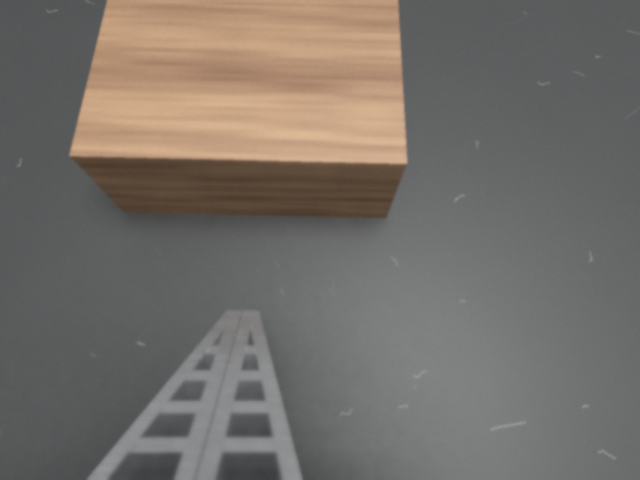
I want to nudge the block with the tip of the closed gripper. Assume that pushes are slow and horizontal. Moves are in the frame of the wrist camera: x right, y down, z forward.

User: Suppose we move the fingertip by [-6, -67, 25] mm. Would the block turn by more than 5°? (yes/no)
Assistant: yes

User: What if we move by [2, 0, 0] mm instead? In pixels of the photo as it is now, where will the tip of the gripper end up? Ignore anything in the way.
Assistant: [250, 329]

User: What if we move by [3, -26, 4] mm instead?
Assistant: [259, 231]
